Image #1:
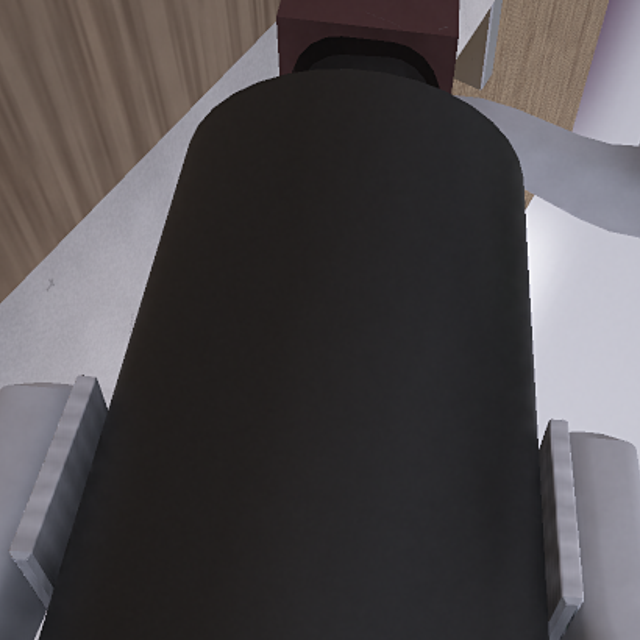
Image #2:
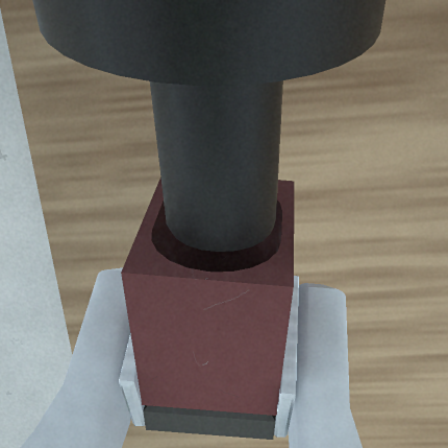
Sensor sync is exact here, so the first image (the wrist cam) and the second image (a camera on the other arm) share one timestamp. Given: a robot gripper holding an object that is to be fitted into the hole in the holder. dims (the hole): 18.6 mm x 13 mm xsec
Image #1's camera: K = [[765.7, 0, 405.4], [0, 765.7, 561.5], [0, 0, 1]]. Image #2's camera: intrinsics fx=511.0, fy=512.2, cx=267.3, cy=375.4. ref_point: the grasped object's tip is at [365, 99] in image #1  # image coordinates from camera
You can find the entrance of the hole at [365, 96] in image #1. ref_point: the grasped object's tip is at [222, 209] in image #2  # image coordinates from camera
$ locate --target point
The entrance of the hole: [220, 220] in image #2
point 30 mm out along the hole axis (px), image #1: [344, 249]
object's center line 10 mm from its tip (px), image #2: [219, 104]
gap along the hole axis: 1.3 mm
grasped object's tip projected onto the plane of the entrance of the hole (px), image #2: [222, 221]
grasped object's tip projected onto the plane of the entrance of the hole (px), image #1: [366, 94]
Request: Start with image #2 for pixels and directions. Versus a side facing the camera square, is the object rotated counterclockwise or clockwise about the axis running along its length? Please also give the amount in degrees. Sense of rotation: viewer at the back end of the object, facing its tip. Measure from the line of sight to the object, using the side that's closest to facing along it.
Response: 4° clockwise
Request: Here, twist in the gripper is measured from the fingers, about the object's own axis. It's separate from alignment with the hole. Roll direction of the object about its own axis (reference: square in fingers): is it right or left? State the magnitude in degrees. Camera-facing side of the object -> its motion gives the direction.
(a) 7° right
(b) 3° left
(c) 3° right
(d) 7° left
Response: c
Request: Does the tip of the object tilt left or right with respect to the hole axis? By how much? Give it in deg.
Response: 2° right
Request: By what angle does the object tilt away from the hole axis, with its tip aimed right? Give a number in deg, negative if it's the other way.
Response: 2
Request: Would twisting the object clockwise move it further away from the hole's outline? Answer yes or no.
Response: No
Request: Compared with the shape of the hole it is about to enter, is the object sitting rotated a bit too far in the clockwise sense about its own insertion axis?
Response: No
